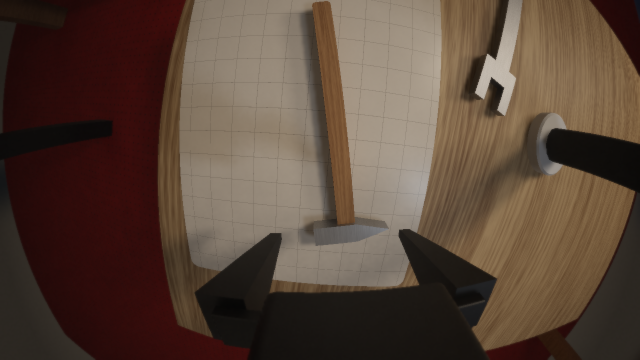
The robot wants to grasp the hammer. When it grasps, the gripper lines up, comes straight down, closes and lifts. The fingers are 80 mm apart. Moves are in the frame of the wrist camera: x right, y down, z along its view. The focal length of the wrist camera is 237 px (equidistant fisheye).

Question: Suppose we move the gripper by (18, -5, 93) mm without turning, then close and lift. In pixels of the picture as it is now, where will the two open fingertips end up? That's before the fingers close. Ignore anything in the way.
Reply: (312, 210) and (387, 208)

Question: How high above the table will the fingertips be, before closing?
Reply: 10 mm

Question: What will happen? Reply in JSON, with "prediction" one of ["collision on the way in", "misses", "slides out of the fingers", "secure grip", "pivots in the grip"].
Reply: {"prediction": "secure grip"}

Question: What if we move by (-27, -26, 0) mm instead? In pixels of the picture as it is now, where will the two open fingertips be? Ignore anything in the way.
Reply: (242, 197) and (360, 195)

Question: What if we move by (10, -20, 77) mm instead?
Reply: (304, 197) and (384, 195)

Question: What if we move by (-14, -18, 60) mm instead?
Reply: (276, 201) and (363, 200)

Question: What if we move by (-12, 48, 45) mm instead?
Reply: (278, 274) and (367, 273)
